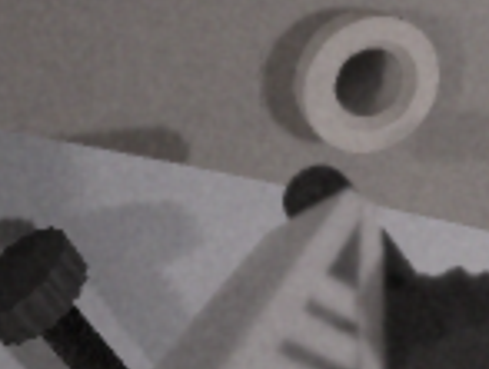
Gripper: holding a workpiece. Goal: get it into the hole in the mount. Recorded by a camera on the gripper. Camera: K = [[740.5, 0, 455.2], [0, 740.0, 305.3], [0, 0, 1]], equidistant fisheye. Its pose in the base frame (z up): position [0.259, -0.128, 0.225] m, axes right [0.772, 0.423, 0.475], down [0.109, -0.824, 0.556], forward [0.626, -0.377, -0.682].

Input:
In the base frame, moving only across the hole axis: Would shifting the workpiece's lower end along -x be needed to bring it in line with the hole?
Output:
No

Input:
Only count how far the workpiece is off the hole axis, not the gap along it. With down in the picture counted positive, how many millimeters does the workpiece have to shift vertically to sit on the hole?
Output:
-6.9 mm

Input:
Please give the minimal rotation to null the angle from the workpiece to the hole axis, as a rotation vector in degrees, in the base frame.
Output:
[-2, 1, 0]

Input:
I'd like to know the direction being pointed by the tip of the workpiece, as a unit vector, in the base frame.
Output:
[0.01, 0.04, -1.00]

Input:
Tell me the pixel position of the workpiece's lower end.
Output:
(315, 194)

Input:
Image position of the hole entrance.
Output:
(373, 86)

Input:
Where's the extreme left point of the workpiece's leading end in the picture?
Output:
(282, 203)

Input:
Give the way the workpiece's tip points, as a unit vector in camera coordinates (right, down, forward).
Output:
[-0.45, -0.58, 0.68]

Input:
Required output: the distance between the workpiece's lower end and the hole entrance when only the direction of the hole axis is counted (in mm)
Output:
10.2 mm

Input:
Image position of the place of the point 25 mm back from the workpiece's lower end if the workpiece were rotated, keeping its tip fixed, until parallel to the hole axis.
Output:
(412, 323)

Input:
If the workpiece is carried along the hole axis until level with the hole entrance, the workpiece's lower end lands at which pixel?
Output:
(288, 158)
